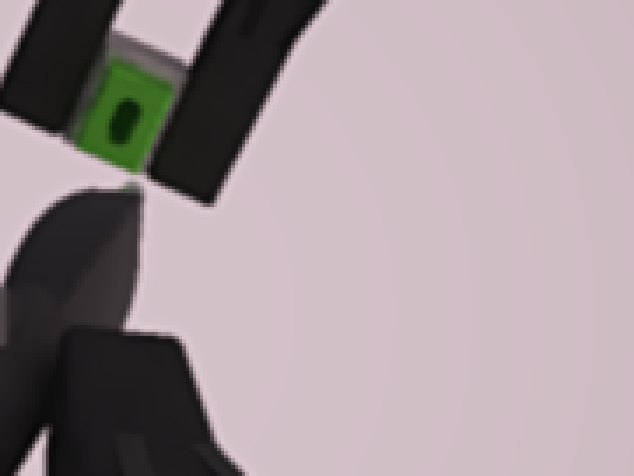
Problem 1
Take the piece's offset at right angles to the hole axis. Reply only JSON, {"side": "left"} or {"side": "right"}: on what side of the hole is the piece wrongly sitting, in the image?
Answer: {"side": "right"}
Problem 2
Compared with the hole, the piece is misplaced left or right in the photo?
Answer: Right
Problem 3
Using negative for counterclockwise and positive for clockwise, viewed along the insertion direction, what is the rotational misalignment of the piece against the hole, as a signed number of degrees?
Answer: -21°
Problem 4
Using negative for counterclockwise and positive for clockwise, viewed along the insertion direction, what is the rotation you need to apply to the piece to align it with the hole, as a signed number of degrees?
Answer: +21°
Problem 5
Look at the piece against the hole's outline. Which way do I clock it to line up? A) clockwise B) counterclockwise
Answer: A
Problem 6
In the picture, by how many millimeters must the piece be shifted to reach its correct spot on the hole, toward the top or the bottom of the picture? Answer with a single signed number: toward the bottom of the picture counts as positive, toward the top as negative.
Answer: -6.8 mm
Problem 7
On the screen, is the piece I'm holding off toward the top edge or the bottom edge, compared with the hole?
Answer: bottom
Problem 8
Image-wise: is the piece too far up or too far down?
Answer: Too far down
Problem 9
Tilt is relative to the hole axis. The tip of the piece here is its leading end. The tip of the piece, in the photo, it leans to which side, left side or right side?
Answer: right
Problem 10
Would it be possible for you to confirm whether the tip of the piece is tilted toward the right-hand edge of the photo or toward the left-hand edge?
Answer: It is tilted toward the right-hand edge.
